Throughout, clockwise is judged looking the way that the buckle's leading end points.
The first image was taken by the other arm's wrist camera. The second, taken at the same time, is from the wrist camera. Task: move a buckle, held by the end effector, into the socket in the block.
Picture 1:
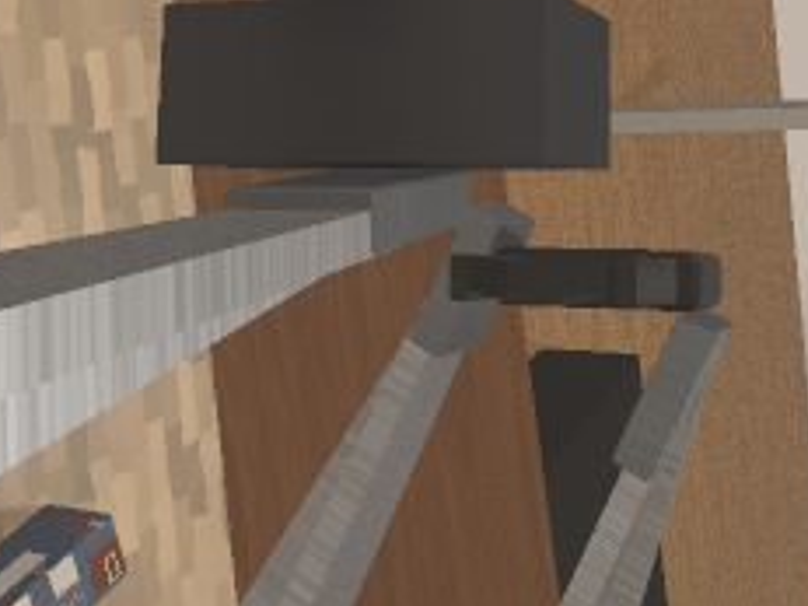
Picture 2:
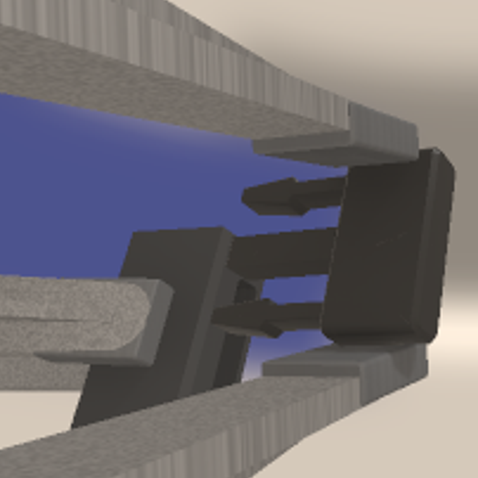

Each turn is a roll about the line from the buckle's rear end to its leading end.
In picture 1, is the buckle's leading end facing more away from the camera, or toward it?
toward
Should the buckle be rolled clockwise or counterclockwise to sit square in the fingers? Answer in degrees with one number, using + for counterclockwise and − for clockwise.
25
